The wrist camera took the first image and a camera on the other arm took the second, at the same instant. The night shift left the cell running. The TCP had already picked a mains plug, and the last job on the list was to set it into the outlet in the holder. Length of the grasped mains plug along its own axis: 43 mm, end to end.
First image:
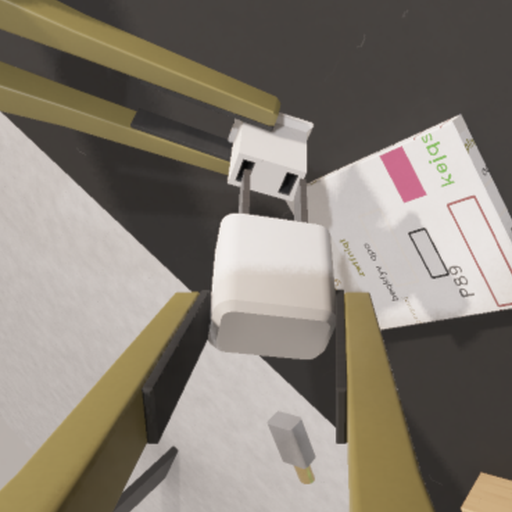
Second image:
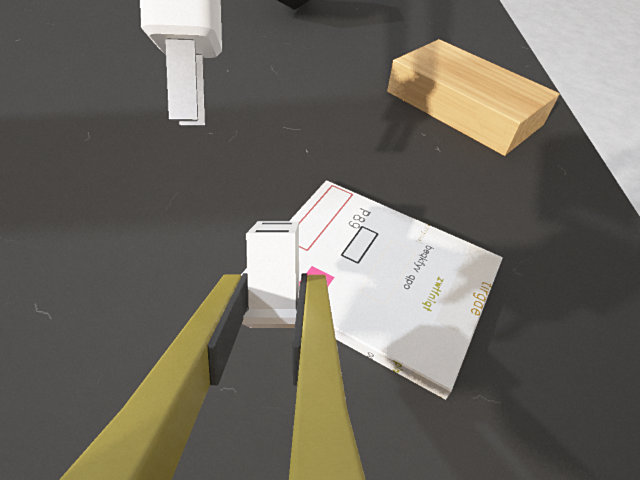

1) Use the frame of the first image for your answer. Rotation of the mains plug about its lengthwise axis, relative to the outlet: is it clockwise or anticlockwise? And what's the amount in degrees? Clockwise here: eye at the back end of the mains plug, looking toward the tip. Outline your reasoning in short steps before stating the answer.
Across its tip, its midline runs from (242, 178) to (302, 188)
Matched to the outlet, that would run from (243, 175) to (301, 191)
So it's rolled about 7° anticlockwise
So: anticlockwise, 7°
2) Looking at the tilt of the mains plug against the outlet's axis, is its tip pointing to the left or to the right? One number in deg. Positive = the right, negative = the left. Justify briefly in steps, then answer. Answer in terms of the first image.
Tip at (272, 183)
30 mm back along its center line: (272, 284)
If it were straight, that would be at (266, 282)
The difference has a component of 5.8 px to the right
At about 5.1 px/mm, that's 5.8 / 5.1 = 1.1 mm
Its back end leans asin(1.1 / 30) = 2° that way, so its tip points to the left
So: -2
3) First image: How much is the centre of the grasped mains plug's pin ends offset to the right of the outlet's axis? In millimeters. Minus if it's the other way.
+1.6
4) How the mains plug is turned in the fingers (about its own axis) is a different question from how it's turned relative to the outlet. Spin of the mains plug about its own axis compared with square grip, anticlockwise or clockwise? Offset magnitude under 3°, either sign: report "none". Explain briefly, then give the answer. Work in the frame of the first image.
Across its tip, its midline runs from (242, 178) to (302, 188)
Square in the fingers, that would run from (241, 184) to (303, 182)
So it's rolled about 15° clockwise
So: clockwise
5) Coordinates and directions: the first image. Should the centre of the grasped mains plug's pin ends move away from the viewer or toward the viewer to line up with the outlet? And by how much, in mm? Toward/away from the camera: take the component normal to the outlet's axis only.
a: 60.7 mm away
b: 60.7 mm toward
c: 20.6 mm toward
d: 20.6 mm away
d
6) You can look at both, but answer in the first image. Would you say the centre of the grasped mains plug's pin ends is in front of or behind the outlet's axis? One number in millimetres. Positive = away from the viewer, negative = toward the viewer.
-20.6
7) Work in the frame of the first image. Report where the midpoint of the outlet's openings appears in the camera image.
(266, 178)
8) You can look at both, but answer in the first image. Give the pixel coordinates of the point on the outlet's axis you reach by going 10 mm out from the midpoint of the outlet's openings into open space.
(265, 201)
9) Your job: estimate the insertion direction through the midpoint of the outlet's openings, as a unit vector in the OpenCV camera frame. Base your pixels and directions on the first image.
[-0.03, -0.73, 0.68]
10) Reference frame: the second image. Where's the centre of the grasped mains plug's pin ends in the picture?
(188, 124)
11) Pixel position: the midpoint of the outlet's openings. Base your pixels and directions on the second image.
(274, 226)
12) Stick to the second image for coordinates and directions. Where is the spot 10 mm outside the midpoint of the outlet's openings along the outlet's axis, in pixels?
(274, 189)
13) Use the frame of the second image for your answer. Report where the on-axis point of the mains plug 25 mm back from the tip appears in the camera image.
(184, 16)
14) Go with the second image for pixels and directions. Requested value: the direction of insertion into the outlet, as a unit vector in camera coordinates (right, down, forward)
[0.00, 0.98, 0.17]
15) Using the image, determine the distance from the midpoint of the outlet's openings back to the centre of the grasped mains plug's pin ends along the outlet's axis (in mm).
26.3 mm
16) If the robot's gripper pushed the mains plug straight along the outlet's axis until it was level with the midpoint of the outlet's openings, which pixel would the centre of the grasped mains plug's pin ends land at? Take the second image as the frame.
(194, 229)
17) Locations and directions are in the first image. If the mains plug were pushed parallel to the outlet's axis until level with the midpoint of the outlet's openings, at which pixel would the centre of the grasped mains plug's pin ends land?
(277, 117)
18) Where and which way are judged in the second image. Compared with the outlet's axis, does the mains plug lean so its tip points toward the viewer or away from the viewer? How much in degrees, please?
toward, 2°
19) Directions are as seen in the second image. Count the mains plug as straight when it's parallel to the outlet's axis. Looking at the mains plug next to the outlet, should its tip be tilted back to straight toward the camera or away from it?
Its tip should be tilted back away from the camera.
